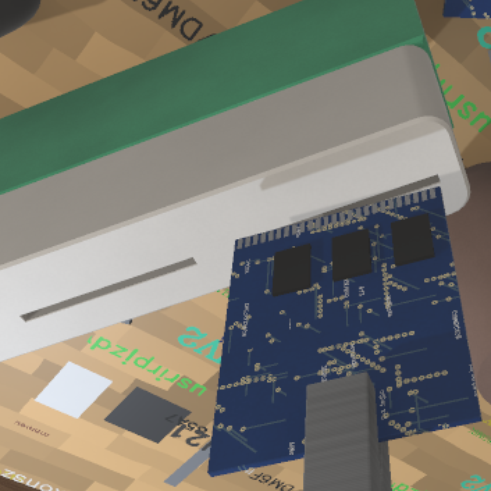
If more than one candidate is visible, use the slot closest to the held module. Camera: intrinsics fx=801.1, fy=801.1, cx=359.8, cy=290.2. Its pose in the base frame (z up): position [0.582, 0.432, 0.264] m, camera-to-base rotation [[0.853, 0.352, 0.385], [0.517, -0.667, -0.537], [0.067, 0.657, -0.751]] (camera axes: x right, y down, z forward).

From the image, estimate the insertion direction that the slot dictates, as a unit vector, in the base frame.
[0.00, 0.00, -1.00]
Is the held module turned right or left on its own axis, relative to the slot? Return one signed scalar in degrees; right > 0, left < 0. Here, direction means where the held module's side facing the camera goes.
3
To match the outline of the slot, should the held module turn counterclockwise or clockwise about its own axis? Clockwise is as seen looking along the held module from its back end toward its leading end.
counterclockwise
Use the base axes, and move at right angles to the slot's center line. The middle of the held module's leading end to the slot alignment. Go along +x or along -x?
+x
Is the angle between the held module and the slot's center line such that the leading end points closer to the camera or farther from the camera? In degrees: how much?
closer, 3°
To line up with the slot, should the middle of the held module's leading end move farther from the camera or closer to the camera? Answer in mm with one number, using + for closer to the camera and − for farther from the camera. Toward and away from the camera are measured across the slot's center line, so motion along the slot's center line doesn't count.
-5.7
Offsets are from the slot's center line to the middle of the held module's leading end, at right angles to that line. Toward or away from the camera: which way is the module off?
Toward the camera
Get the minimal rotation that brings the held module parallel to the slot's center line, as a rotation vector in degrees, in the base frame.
[-3, 0, 0]
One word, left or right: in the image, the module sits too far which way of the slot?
left
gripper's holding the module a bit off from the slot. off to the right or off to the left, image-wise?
to the left
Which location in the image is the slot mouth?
(341, 211)
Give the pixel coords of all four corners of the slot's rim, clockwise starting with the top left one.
(245, 240), (438, 174), (440, 181), (248, 246)
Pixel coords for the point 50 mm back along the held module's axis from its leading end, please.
(339, 376)
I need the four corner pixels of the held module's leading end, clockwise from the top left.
(237, 238), (437, 186), (439, 191), (240, 243)
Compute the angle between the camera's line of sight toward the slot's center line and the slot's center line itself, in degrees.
36°
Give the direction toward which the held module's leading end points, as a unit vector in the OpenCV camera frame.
[-0.03, -0.69, 0.72]
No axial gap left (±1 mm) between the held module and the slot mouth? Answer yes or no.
no
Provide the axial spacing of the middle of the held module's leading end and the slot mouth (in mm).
9.4 mm
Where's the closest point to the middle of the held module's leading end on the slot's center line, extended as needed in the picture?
(342, 233)
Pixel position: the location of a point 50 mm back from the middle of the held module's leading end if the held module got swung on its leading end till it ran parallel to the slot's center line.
(347, 367)
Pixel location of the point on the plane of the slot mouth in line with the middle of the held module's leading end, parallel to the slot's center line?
(334, 193)
